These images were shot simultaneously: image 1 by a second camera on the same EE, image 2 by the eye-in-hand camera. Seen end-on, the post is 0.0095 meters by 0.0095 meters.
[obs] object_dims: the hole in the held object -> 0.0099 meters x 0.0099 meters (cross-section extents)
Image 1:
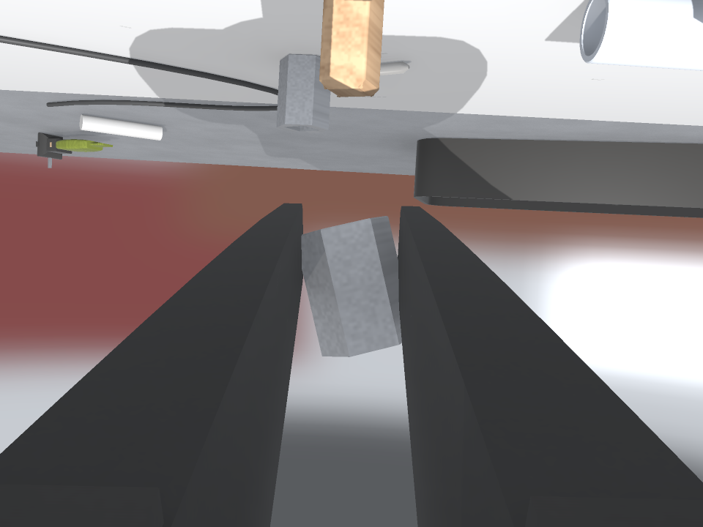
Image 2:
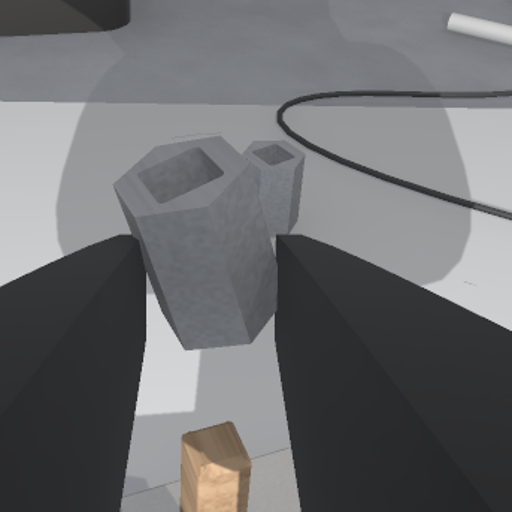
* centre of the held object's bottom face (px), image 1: (341, 225)
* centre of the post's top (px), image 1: (349, 92)
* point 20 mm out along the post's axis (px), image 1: (343, 194)
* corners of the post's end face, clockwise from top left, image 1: (323, 88), (361, 87), (374, 97), (337, 97)
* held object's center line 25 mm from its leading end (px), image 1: (368, 343)
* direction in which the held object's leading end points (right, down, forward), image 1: [-0.22, -0.97, -0.03]
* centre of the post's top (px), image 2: (216, 443)
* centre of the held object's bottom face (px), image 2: (223, 306)
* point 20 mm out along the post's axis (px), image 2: (221, 357)
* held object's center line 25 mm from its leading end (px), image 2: (180, 175)
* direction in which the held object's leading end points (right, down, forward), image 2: [0.25, 0.83, 0.51]
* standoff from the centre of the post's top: 26.1 mm
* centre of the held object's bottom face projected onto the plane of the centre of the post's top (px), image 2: (216, 420)
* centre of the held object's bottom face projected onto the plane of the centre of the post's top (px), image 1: (348, 98)
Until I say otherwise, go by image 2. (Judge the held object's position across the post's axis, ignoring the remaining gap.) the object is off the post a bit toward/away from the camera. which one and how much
away, 4.7 mm
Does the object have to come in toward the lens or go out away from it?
in
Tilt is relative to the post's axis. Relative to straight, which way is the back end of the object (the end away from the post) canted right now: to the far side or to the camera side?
Camera side
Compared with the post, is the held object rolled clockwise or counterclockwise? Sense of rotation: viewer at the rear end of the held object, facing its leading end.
counterclockwise
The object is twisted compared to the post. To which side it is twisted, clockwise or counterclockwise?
Counterclockwise
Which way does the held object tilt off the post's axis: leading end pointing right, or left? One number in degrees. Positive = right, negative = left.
16
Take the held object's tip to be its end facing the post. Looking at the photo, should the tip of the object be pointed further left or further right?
It should be pointed further left.
